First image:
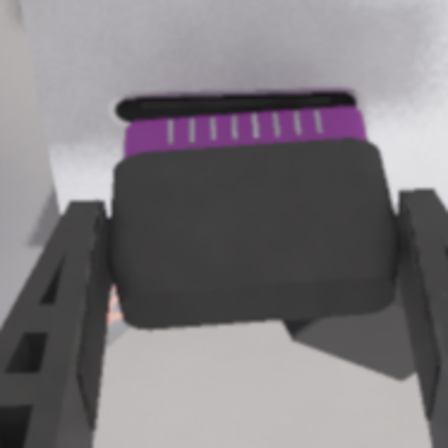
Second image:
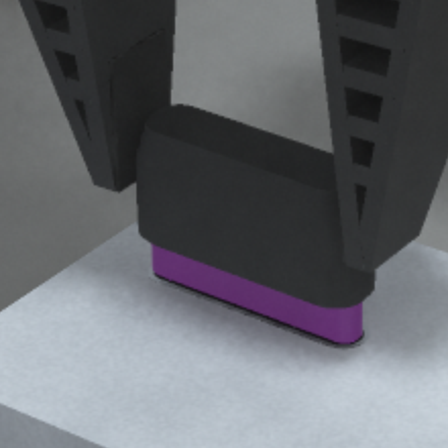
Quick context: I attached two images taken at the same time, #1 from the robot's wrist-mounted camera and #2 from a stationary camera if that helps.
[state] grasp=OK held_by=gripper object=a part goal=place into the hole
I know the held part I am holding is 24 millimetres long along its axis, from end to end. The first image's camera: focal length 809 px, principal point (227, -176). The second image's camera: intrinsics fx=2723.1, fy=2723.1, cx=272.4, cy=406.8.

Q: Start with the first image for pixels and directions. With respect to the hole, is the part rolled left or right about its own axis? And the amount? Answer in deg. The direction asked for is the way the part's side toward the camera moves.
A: 2 degrees left

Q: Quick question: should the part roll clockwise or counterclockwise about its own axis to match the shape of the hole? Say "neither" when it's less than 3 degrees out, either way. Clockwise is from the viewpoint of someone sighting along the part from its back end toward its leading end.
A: neither
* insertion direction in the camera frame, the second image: [0.02, 0.83, 0.56]
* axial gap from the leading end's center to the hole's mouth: 1.5 mm
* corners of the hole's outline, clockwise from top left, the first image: (114, 97), (356, 90), (353, 117), (118, 123)

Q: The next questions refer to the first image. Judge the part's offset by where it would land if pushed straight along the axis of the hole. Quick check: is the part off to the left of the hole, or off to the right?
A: It's off to the right.

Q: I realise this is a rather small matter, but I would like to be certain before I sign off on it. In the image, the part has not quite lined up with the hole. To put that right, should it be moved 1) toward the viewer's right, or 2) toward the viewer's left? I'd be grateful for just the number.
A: 2
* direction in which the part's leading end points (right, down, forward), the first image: [-0.05, -0.54, 0.84]

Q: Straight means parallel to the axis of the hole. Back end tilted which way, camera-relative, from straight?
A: Away from the camera.
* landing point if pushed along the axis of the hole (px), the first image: (243, 115)

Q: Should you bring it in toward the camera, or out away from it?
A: In toward the camera
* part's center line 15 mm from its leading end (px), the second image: (253, 205)
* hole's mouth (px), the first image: (236, 107)
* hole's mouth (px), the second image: (256, 302)
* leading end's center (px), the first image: (244, 123)
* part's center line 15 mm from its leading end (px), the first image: (252, 228)
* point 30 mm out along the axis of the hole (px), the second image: (252, 103)
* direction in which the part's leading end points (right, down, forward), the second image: [0.01, 0.81, 0.59]
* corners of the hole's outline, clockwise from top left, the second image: (147, 274), (172, 257), (369, 330), (346, 349)
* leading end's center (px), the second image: (255, 300)
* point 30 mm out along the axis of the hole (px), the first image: (245, 337)
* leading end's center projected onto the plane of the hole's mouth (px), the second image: (255, 309)
